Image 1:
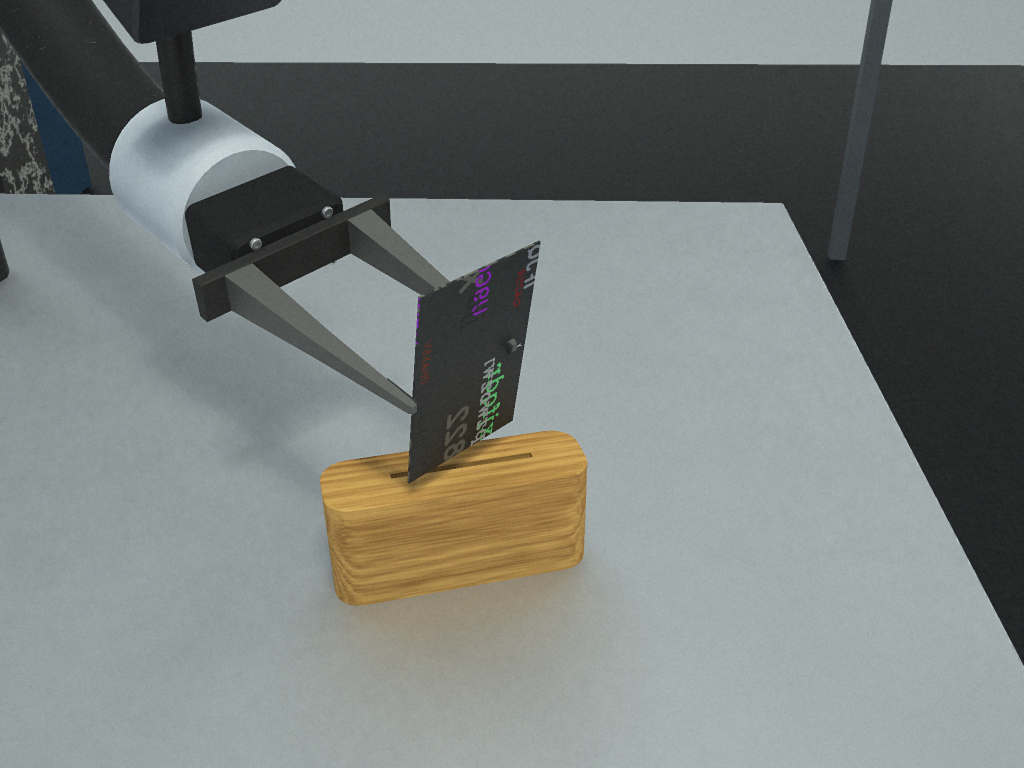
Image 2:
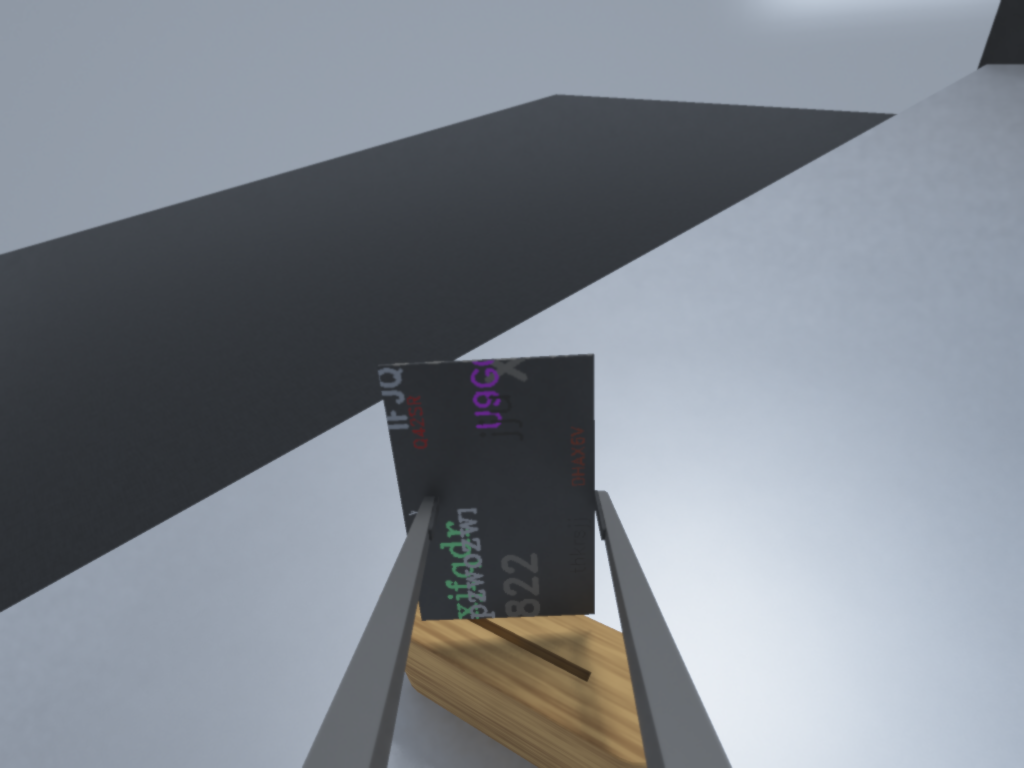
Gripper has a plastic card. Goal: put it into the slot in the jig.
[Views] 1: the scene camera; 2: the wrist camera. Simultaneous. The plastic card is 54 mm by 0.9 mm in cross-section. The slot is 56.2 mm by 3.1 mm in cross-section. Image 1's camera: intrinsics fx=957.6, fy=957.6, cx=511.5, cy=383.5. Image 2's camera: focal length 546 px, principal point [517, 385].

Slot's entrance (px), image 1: [462, 465]
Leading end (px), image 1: [462, 450]
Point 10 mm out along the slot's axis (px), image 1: [461, 444]
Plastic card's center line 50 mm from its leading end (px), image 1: [473, 351]
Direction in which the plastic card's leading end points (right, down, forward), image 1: [-0.11, 0.74, 0.66]
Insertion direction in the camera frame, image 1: [0.01, 0.86, 0.51]
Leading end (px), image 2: [508, 617]
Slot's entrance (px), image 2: [508, 635]
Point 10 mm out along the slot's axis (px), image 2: [504, 618]
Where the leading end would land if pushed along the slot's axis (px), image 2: [511, 631]
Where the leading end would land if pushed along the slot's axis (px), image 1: [462, 467]

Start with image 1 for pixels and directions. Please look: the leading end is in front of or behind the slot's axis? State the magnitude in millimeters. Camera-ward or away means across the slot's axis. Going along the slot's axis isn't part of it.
In front, 2 mm

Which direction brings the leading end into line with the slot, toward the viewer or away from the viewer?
Away

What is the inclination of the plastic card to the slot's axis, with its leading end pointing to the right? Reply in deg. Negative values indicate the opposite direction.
-6

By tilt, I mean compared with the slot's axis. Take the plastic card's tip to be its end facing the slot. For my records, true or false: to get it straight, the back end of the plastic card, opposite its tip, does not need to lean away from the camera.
False

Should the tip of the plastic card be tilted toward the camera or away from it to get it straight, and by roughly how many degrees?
Toward the camera, 12°

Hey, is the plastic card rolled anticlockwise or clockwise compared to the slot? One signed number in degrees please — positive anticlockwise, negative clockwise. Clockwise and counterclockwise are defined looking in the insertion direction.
31

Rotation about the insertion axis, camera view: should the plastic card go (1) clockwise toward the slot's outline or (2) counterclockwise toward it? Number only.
1
